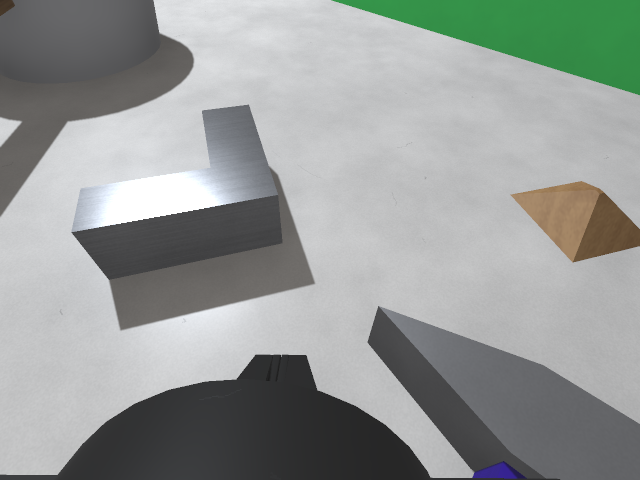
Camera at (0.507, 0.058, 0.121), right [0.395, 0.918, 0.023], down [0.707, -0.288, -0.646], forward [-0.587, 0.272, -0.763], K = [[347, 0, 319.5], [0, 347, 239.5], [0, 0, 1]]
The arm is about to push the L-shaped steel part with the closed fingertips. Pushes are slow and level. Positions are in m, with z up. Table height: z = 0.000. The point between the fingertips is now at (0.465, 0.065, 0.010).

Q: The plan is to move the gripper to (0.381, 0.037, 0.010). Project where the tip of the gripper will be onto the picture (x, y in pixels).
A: (158, 214)

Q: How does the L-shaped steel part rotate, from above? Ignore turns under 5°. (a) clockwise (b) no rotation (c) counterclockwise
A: a

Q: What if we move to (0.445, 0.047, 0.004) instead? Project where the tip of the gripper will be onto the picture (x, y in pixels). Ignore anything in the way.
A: (214, 337)
